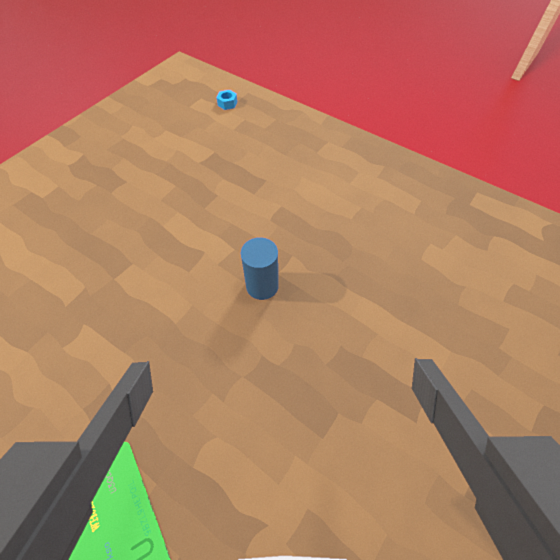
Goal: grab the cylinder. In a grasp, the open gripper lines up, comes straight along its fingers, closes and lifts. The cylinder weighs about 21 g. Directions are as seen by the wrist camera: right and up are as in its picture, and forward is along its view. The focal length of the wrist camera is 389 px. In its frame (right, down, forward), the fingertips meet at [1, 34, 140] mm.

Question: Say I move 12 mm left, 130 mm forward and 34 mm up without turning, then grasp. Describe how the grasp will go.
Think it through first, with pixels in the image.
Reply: Open fingertips: [195, 280] and [331, 278]
Their height above the table: 31 mm
Way in: clear.
The fingers overlap it by 4 mm from their tips.
They meet a corner or a slope.
That's too steep for friction to hold.
Answer: It slips out as the fingers close.
